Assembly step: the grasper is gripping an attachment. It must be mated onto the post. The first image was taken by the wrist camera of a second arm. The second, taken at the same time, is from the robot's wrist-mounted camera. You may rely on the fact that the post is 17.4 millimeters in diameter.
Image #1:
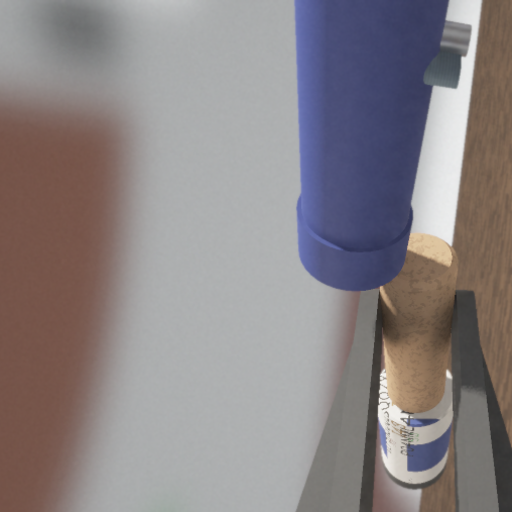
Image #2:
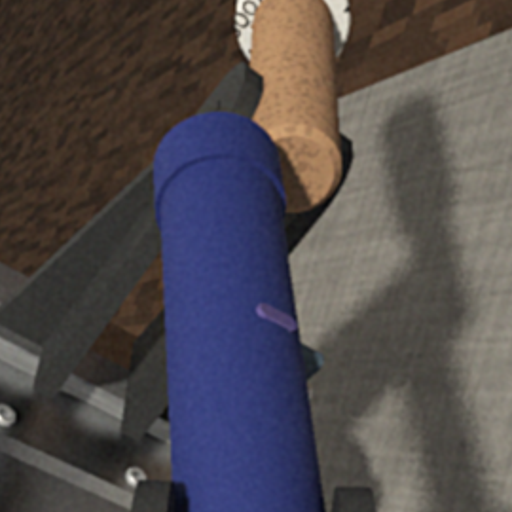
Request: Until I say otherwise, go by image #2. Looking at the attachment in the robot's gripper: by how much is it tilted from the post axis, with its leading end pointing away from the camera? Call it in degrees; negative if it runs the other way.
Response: -5

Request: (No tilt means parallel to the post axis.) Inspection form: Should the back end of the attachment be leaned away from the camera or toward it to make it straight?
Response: The back end should be leaned 5° toward the camera.

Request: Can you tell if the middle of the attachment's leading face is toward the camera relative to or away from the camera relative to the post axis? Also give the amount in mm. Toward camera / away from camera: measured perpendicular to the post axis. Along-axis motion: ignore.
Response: Toward, 4 mm

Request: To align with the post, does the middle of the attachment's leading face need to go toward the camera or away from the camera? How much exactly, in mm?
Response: Away, 4 mm

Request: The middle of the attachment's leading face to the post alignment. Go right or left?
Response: Right
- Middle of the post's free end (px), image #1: (418, 256)
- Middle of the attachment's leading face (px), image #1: (352, 250)
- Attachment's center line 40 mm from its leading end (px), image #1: (367, 56)
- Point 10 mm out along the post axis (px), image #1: (418, 221)
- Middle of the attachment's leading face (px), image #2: (216, 167)
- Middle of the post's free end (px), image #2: (292, 174)
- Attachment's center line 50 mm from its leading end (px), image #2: (237, 389)
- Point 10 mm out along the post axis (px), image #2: (292, 206)
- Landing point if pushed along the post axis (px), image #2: (218, 149)
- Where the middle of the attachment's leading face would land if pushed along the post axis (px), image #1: (355, 269)
